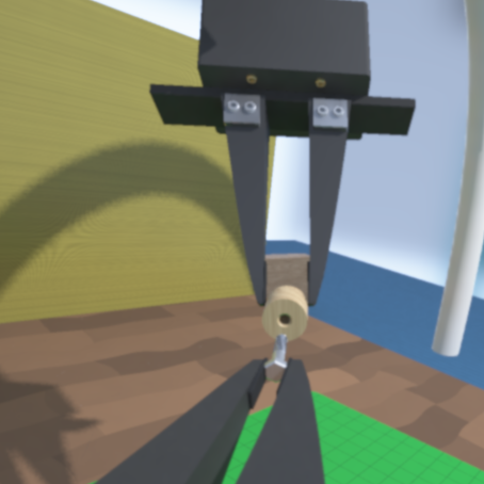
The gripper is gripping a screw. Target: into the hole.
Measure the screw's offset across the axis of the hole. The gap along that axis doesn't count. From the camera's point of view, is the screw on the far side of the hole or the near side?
The near side

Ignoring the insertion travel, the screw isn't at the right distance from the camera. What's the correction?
Move it farther from the camera.

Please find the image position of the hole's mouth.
[284, 320]

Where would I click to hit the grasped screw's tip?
[281, 339]

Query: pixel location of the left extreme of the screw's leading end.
[275, 338]

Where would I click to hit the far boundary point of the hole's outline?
[283, 325]

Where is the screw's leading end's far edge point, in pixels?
[280, 344]

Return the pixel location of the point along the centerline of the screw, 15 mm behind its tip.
[278, 356]

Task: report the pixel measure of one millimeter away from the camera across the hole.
2.1

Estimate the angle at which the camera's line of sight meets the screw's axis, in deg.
22

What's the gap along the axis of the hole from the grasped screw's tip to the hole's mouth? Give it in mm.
49.0 mm

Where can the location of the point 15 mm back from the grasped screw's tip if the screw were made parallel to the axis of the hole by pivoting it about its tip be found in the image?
[278, 356]

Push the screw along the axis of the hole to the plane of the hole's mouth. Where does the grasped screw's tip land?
[288, 299]
